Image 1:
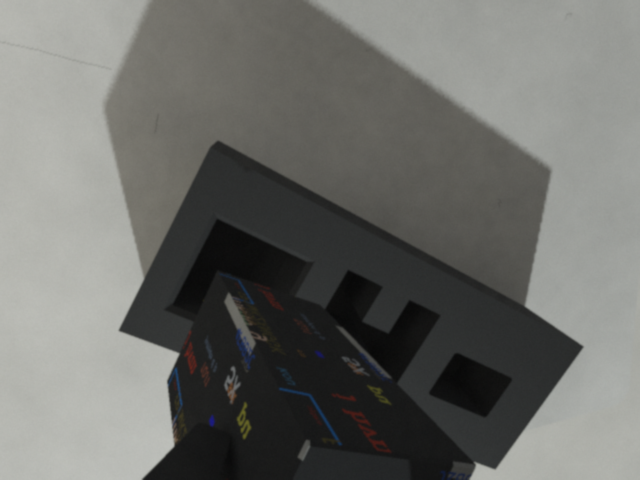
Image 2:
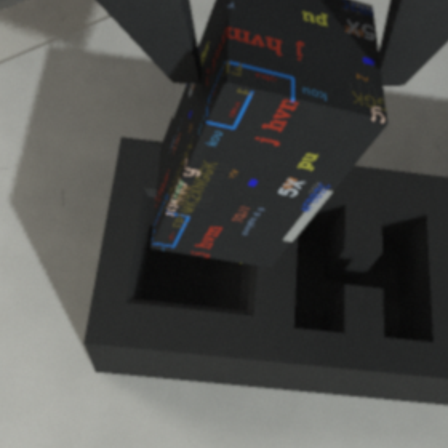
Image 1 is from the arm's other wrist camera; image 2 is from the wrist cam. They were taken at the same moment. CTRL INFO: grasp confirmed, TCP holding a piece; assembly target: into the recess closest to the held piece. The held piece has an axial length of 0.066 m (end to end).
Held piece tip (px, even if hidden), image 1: (247, 339)
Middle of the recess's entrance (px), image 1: (240, 285)
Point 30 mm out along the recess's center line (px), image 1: (239, 324)
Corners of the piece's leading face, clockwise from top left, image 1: (218, 271), (317, 305), (272, 398), (169, 378)
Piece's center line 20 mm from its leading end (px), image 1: (266, 378)
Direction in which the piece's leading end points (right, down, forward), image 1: [-0.40, -0.26, 0.88]
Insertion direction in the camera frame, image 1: [-0.18, -0.28, 0.94]
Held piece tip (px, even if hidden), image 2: (214, 206)
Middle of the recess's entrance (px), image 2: (196, 249)
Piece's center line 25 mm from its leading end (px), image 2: (242, 155)
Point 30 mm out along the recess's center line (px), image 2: (202, 211)
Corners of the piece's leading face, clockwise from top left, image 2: (162, 148), (268, 169), (268, 266), (152, 247)
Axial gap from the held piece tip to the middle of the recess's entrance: 35.8 mm
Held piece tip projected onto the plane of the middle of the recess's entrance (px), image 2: (205, 253)
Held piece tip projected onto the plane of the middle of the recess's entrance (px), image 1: (247, 290)

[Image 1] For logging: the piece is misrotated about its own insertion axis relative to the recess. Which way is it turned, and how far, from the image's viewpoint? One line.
counterclockwise 2 degrees

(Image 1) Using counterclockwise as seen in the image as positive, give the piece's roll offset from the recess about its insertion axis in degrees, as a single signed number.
2

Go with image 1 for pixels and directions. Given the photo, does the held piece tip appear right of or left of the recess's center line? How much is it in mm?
Right, 2.3 mm

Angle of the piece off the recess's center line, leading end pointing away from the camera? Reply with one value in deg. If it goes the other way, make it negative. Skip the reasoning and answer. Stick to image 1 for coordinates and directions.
1

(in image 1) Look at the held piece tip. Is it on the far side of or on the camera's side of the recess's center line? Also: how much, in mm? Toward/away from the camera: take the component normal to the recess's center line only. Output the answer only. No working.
Far side, 2.1 mm

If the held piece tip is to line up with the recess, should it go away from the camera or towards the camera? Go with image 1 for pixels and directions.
Towards

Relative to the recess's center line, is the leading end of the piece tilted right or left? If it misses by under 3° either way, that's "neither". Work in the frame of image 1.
Left

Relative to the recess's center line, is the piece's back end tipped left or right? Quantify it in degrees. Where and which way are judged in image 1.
Right, 13°

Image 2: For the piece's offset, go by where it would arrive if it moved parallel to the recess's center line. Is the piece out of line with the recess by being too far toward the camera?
Yes
